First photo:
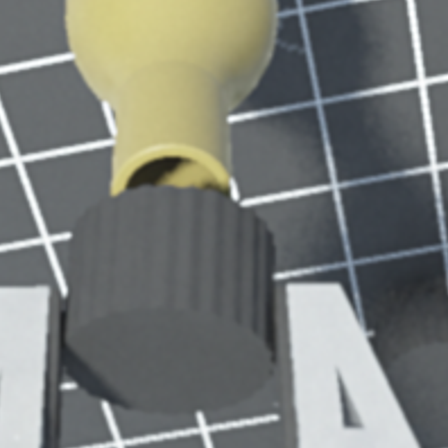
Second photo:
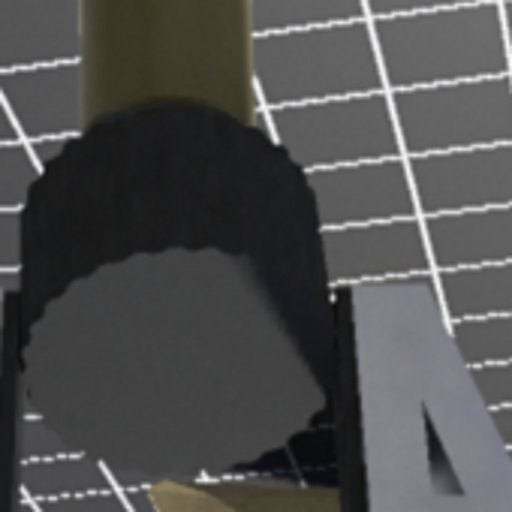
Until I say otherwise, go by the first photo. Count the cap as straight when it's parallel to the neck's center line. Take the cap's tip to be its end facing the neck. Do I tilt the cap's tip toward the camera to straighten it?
No.
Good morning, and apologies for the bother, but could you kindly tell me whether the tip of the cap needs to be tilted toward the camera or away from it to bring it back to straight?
Away
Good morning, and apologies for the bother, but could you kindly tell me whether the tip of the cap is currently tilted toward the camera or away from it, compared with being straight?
Toward
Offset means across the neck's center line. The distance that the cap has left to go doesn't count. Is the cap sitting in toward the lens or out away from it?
out
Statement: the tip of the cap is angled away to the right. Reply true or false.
true
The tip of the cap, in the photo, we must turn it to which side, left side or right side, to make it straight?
left
